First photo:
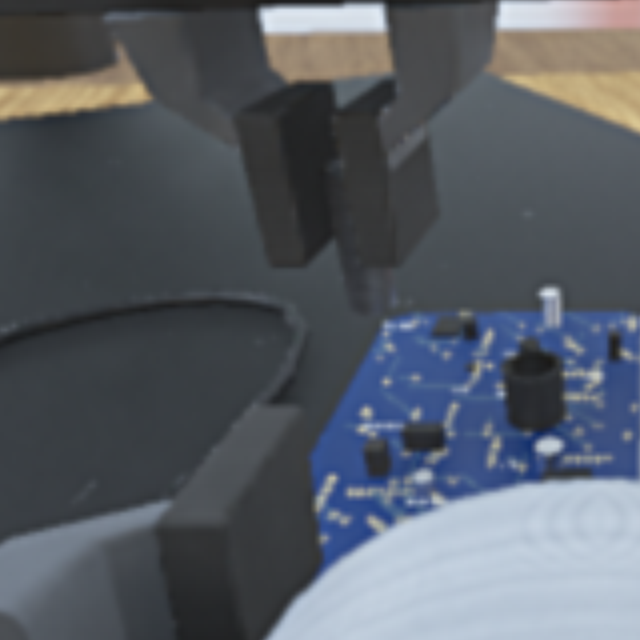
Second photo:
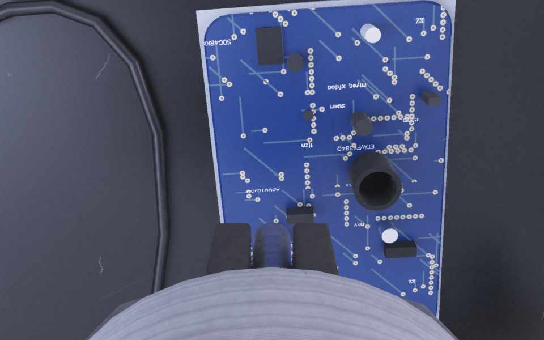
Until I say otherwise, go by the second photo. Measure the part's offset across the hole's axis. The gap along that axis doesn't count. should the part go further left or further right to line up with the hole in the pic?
further right
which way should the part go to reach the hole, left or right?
right
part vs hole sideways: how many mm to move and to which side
29.5 mm, right
